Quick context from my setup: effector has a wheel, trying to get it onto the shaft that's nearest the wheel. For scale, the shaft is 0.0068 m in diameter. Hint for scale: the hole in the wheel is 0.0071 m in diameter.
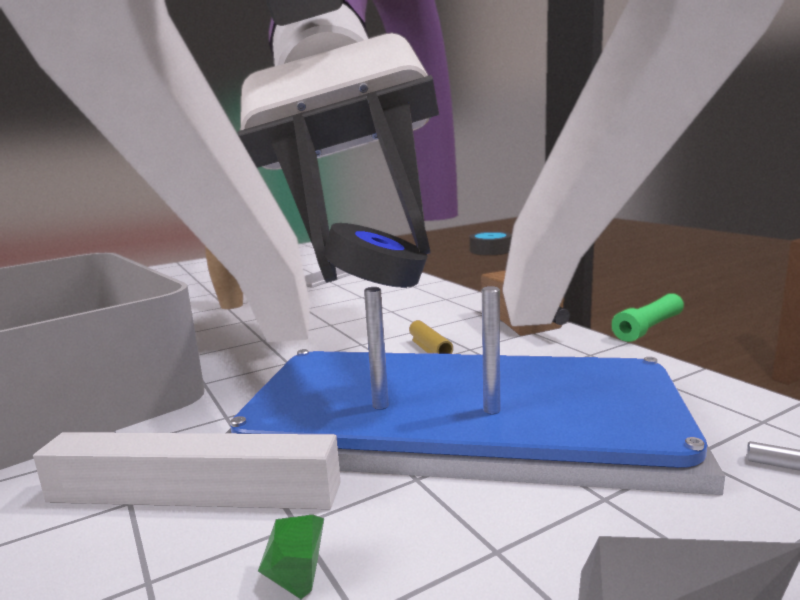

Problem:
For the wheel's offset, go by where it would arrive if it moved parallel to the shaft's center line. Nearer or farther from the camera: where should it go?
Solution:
nearer
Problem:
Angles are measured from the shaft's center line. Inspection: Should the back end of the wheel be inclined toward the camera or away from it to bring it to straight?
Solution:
The back end should be inclined 2° away from the camera.
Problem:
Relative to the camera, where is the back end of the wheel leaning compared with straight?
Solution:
Toward the camera
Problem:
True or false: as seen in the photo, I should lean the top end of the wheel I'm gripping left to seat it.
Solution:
True
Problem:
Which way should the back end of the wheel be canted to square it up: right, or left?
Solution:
It should be canted left.
